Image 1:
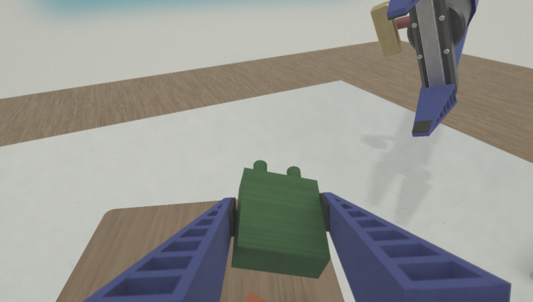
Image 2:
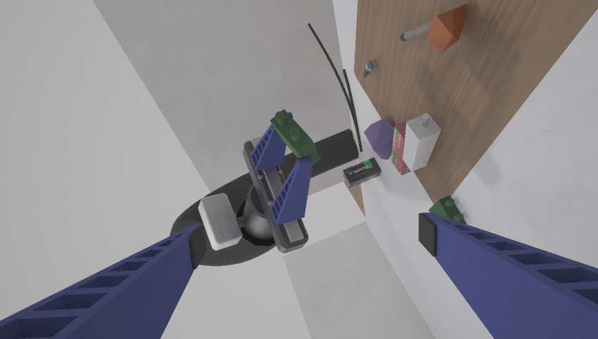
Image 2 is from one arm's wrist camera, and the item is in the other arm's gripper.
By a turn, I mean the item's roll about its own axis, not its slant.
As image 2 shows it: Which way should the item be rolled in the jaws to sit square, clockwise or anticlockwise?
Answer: Clockwise
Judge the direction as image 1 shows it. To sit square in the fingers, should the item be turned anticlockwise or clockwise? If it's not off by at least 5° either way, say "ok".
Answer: Anticlockwise
